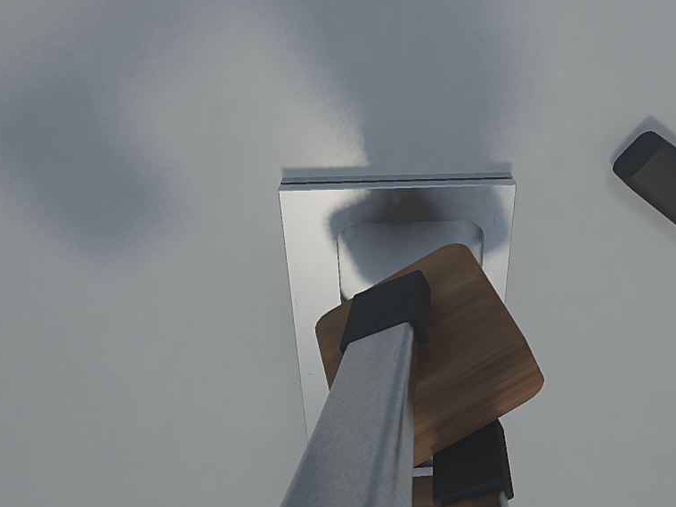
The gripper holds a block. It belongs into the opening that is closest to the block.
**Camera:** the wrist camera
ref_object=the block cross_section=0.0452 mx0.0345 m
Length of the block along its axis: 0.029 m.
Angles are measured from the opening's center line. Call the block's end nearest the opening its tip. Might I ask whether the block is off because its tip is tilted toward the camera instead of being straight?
Yes

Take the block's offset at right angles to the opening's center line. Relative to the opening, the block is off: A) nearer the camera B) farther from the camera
A

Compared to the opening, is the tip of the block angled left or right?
Left.

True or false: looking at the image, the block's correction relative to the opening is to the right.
True

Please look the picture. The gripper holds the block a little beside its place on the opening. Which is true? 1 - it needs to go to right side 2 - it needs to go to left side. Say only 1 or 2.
1

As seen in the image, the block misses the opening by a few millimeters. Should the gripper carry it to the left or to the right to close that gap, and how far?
To the right, 2 mm

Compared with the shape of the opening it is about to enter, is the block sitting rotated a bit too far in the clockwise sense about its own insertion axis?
No
